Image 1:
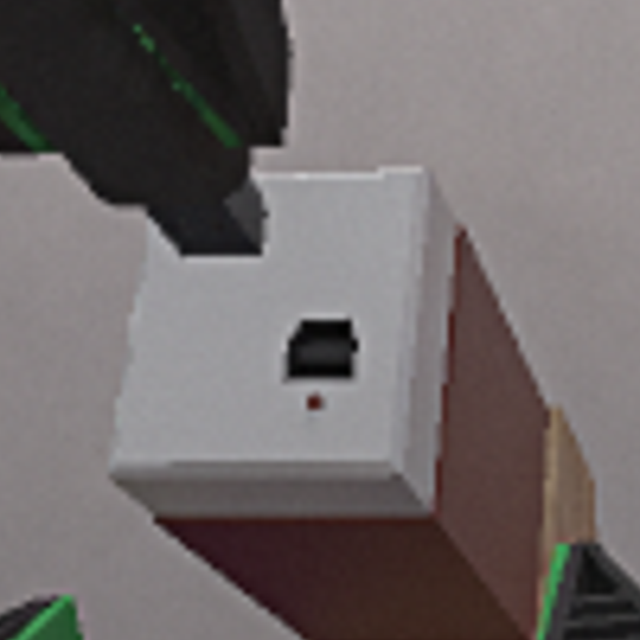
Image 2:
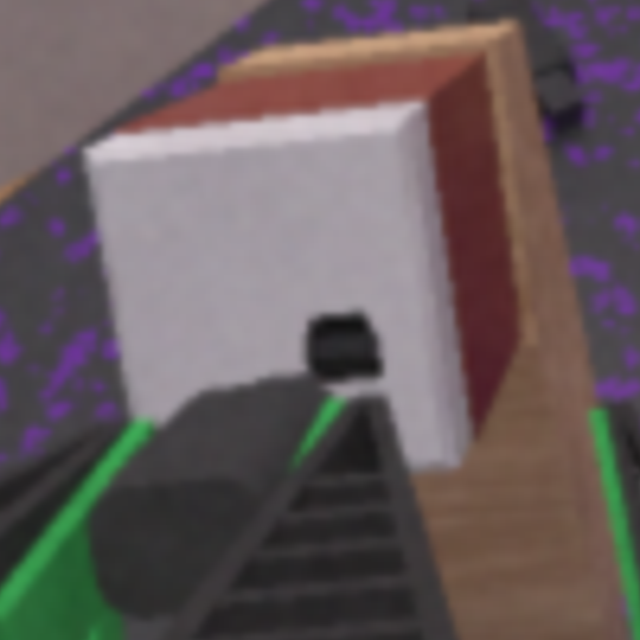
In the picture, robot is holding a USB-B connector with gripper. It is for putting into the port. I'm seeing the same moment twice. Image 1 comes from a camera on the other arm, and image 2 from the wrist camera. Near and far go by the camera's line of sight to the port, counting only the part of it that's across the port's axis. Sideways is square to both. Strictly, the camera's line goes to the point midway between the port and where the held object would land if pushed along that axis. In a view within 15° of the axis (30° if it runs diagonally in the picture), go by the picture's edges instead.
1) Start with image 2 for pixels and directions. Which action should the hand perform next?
It's lined up and straight, so push it straight in.
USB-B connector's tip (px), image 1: (228, 224)
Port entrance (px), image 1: (321, 349)
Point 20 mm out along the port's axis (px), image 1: (256, 261)
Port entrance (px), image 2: (341, 348)
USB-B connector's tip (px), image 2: (292, 410)
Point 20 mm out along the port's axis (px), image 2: (306, 391)
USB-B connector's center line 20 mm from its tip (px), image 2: (247, 467)
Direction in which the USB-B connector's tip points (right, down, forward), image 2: [0.01, -0.24, 0.97]
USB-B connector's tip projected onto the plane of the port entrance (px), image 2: (341, 348)
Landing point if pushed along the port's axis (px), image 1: (321, 350)
